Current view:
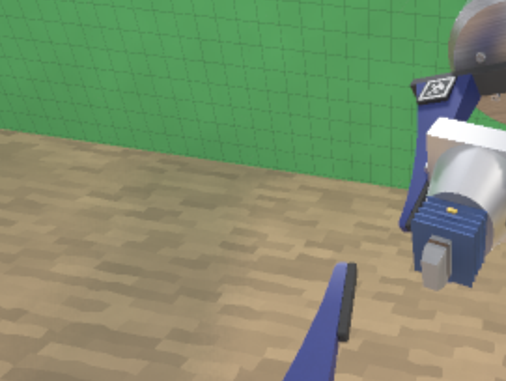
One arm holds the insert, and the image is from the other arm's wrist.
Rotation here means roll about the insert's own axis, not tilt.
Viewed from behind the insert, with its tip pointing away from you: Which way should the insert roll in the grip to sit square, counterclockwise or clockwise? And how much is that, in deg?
20 degrees clockwise

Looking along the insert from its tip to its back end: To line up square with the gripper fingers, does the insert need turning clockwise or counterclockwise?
counterclockwise
